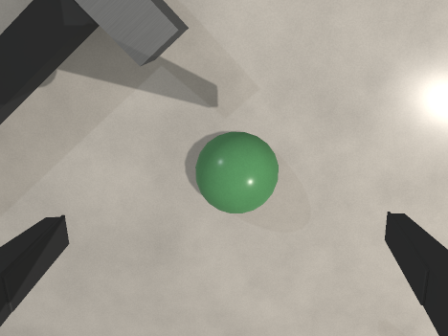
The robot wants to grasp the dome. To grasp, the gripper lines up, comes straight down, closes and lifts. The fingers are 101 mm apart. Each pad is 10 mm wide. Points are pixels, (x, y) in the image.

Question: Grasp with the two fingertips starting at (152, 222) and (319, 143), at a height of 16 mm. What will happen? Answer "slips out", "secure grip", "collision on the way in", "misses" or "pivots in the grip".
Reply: slips out
